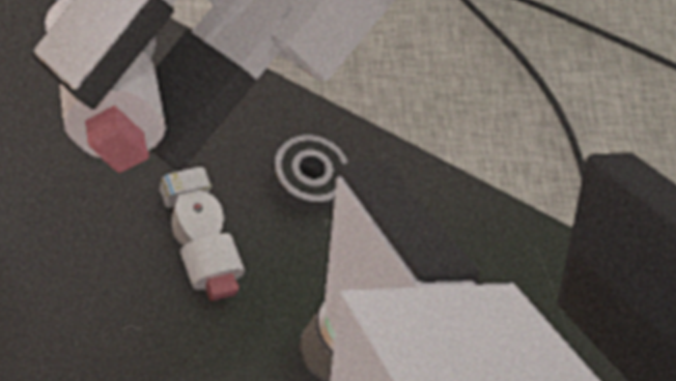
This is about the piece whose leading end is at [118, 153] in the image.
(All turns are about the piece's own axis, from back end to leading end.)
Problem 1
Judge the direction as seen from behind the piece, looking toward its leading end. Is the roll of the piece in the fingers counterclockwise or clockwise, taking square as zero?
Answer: counterclockwise
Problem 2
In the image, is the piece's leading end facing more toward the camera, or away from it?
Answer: toward
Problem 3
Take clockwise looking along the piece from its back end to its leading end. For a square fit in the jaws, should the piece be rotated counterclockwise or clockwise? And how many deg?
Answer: 6° clockwise
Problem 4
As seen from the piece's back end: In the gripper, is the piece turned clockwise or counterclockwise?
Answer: counterclockwise
